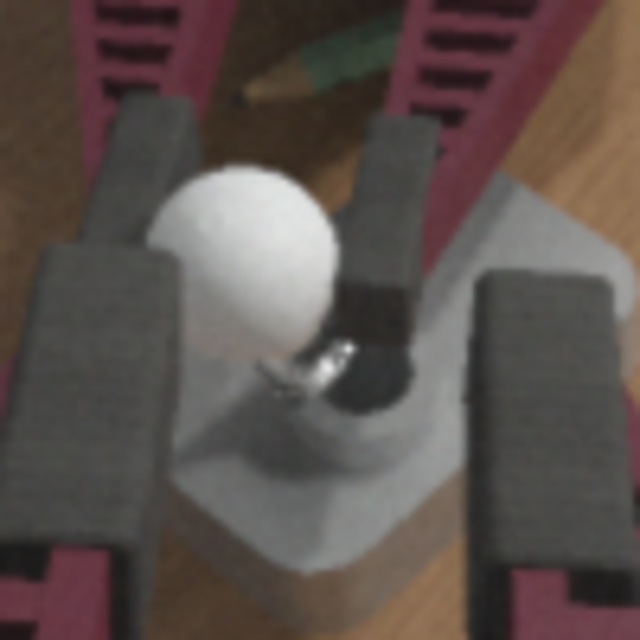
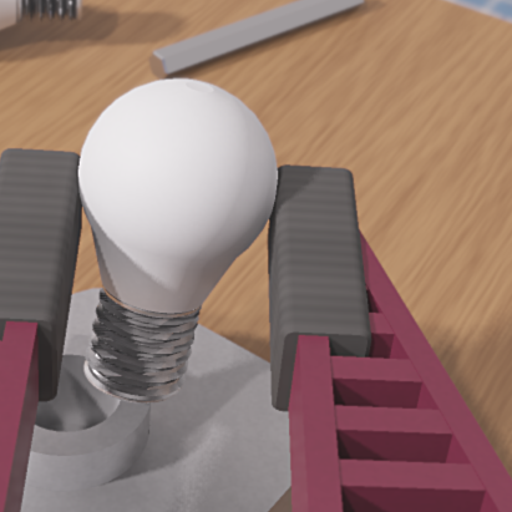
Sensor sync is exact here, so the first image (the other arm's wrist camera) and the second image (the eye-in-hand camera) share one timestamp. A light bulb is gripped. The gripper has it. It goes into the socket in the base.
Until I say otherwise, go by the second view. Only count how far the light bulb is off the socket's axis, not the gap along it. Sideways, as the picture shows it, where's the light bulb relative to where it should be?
Too far right
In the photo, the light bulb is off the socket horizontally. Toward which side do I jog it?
The left side
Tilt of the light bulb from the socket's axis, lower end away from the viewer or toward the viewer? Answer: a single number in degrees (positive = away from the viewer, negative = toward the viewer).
-14
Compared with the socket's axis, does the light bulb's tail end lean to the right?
Yes
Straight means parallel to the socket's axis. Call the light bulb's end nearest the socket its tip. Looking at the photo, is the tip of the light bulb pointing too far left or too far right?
It's pointing too far left.
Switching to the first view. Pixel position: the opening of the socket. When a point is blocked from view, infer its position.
(364, 374)
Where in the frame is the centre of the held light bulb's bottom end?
(303, 354)
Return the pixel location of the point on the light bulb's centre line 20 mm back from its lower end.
(262, 295)
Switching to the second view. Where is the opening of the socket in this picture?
(68, 392)
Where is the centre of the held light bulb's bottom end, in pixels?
(132, 377)
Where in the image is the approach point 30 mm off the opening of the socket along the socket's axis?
(71, 220)
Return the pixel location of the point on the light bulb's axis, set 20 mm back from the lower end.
(163, 245)
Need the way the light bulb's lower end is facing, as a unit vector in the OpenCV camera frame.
[-0.24, 0.91, 0.33]
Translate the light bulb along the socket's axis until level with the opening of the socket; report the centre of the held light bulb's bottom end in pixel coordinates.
(131, 395)
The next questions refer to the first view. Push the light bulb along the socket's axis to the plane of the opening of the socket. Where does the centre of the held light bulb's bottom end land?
(305, 369)
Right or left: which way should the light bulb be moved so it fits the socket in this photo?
right
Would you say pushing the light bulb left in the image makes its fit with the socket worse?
Yes
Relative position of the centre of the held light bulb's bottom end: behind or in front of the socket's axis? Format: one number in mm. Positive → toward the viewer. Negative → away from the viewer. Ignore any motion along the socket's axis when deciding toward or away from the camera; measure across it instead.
-3
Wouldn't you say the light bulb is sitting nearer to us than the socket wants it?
No
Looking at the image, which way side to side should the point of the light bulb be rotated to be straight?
Left
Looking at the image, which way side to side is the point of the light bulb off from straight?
Right
